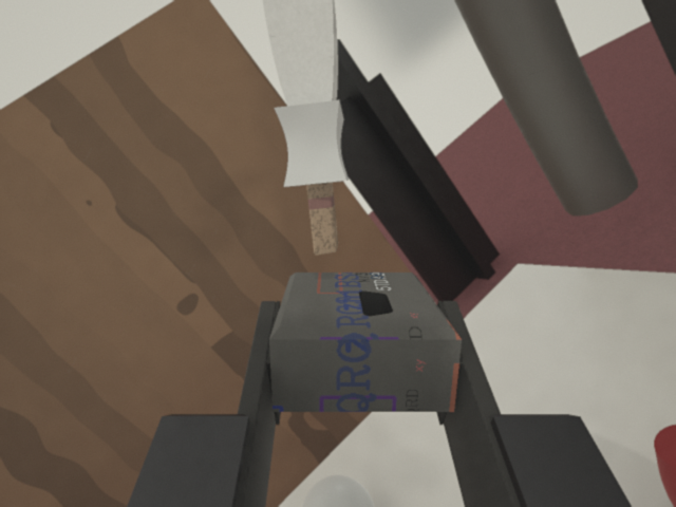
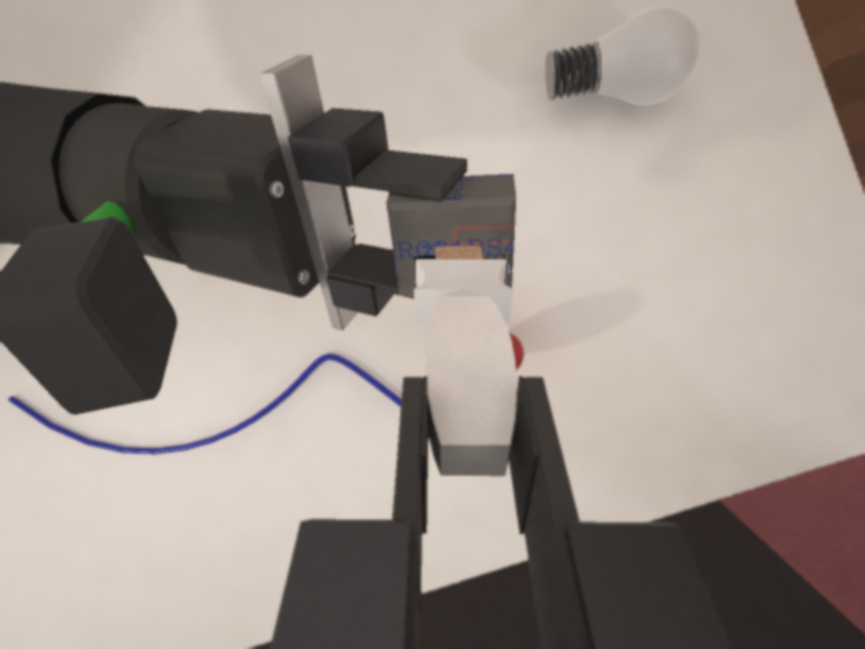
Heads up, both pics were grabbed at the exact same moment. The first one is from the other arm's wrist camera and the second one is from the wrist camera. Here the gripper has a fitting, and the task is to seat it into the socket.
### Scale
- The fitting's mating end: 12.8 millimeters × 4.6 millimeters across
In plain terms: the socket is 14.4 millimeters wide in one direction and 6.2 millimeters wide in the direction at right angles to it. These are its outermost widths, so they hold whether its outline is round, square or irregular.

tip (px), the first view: (327, 249)
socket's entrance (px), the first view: (375, 302)
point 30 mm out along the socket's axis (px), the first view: (380, 155)
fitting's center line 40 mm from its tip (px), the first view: (307, 53)
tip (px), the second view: (458, 253)
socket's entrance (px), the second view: (437, 263)
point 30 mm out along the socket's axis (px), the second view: (430, 328)
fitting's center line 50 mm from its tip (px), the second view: (467, 371)
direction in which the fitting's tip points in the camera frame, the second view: [0.02, -0.61, 0.79]
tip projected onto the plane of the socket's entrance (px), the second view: (459, 234)
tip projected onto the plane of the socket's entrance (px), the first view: (327, 291)
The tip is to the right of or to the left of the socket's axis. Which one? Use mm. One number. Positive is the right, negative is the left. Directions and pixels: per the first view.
-10.6
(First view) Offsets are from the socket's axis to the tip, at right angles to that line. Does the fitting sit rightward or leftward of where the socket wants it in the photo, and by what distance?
Leftward, 10.6 mm
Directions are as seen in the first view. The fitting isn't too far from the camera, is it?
Yes, it is.
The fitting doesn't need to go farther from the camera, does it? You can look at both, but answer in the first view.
No, it doesn't.
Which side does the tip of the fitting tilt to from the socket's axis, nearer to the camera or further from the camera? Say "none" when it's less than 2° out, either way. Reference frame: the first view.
nearer
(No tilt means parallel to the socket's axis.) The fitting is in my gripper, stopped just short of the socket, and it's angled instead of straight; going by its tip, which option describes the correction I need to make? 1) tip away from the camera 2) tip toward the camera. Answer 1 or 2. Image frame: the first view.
1
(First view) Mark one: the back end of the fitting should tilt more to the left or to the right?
right
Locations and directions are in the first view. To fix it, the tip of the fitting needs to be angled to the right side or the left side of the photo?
It needs to be angled to the left side.
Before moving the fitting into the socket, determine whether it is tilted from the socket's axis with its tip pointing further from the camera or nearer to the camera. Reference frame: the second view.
further
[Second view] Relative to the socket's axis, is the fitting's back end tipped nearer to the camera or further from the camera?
nearer
